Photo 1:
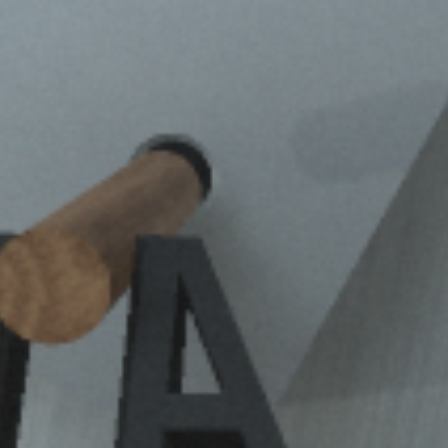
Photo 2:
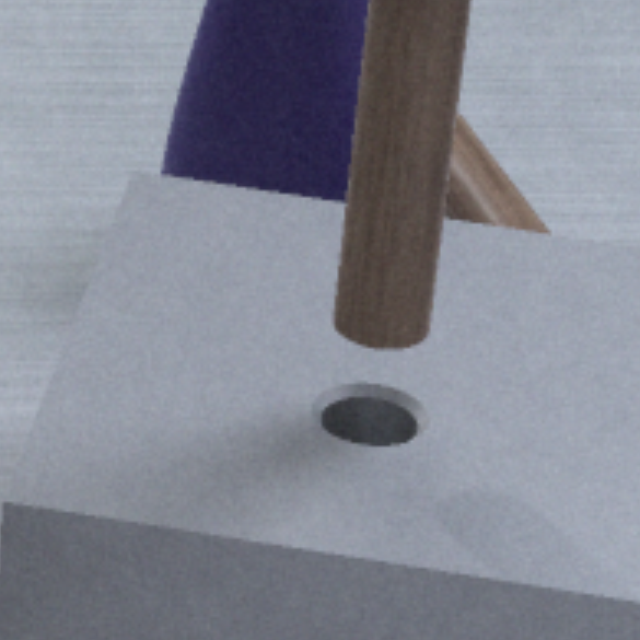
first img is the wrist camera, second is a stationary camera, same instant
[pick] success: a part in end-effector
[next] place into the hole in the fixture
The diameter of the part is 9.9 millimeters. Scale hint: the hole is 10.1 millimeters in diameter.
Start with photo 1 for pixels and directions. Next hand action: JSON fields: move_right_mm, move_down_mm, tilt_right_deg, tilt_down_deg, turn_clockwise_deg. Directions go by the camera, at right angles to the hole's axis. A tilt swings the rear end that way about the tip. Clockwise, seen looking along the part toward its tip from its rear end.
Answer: {"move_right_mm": -0.1, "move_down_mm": 0.0, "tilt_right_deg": 0, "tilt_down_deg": 0, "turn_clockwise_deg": 0}
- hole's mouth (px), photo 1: (172, 179)
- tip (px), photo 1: (161, 190)
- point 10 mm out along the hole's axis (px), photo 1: (161, 189)
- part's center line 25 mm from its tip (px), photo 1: (125, 220)
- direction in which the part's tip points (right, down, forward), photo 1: [-0.03, -0.20, 0.98]
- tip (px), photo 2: (381, 324)
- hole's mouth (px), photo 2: (370, 414)
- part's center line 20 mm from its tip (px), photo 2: (402, 150)
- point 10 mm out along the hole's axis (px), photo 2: (380, 330)
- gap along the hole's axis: 11 mm
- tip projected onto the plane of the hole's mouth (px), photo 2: (370, 414)
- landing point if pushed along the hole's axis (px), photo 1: (173, 179)
